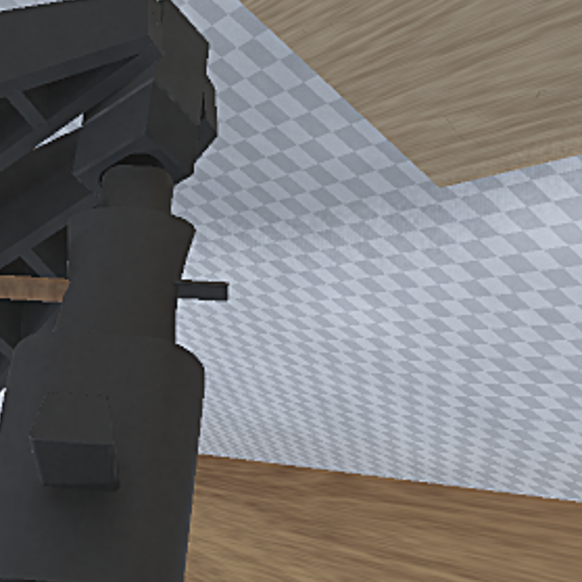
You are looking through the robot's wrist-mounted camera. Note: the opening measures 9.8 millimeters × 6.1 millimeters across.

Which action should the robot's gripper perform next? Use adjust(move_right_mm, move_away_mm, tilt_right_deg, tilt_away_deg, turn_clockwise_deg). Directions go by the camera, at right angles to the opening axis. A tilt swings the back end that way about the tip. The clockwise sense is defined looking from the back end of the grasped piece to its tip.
adjust(-1.0, 1.3, 0, 0, -39)
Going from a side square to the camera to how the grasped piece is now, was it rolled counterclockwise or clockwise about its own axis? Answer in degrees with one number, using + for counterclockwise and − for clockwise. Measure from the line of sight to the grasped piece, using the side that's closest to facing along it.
9
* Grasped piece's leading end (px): (138, 181)
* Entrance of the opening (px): (131, 176)
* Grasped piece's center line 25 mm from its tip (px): (114, 338)
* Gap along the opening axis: 2 mm
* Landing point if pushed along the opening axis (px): (139, 171)
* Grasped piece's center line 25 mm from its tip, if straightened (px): (114, 338)
